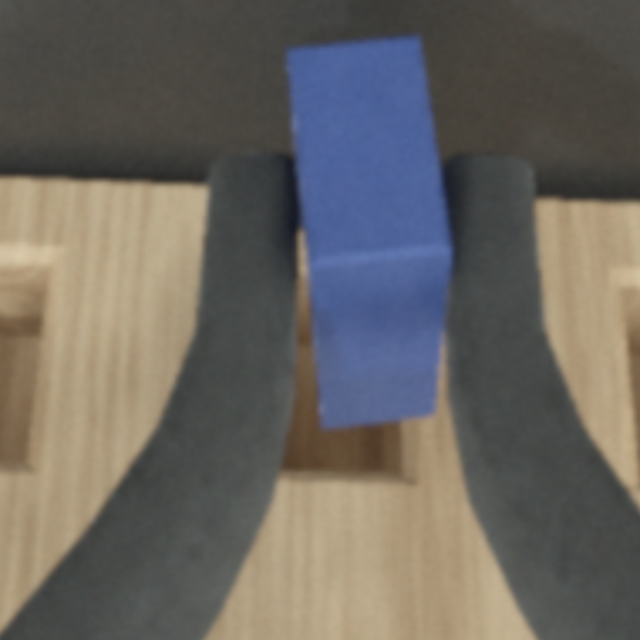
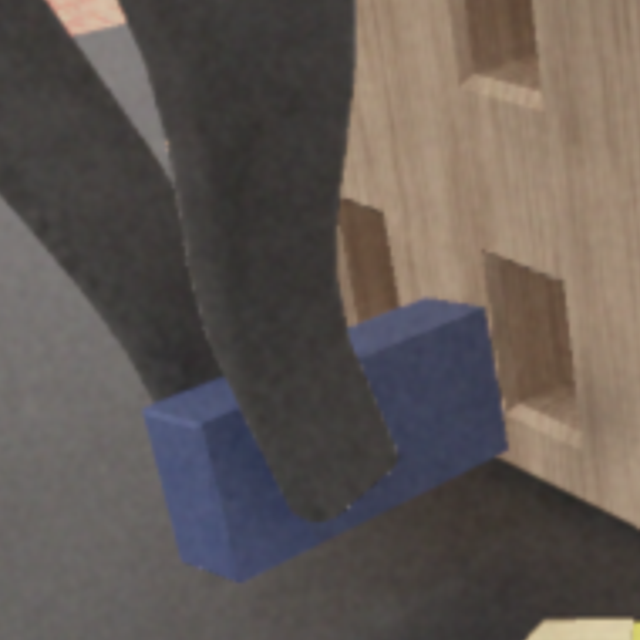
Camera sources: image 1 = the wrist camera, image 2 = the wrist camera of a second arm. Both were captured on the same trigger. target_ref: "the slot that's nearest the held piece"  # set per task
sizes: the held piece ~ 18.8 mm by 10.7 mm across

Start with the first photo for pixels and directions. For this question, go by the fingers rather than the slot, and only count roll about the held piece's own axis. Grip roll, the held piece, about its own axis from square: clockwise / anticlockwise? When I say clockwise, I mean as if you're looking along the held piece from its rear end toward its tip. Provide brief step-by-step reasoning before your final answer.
Across its tip, its midline runs from (318, 334) to (416, 322)
Square in the fingers, that would run from (317, 328) to (416, 328)
So it's rolled about 7° anticlockwise
Final answer: Anticlockwise
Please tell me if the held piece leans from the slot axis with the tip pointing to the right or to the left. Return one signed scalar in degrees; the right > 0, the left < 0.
+4
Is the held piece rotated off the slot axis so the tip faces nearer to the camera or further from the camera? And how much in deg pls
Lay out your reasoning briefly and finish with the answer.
If it were straight, the held piece would be seen about 24° from end-on
It's seen about 19° from end-on
Its rear end leans 24 - 19 = 5° nearer to the camera, so its tip points further from the camera
Final answer: Further, 5 degrees
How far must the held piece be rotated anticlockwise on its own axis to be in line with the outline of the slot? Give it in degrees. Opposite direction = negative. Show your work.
Across its tip, its midline runs from (318, 334) to (416, 322)
Matched to the slot, that would run from (317, 328) to (416, 328)
So it's rolled about 7° anticlockwise
Final answer: -7
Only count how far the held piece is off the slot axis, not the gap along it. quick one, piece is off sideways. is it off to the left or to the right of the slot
to the right
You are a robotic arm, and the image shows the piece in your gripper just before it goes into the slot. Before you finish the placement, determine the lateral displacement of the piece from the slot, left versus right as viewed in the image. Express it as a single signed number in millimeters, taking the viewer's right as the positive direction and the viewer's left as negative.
+2.0 mm
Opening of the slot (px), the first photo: (339, 365)
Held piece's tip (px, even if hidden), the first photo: (367, 328)
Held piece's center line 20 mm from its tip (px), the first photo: (367, 251)
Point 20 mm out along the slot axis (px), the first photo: (356, 280)
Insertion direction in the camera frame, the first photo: [-0.09, 0.60, 0.79]
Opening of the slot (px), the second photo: (532, 350)
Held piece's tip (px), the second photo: (470, 372)
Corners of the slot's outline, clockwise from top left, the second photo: (490, 262), (557, 287), (574, 437), (510, 407)
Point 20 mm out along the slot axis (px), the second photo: (406, 409)
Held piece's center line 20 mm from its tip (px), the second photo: (346, 427)
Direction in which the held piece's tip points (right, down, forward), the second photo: [0.63, -0.38, 0.68]
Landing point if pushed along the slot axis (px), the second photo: (522, 348)
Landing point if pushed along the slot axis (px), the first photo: (359, 362)
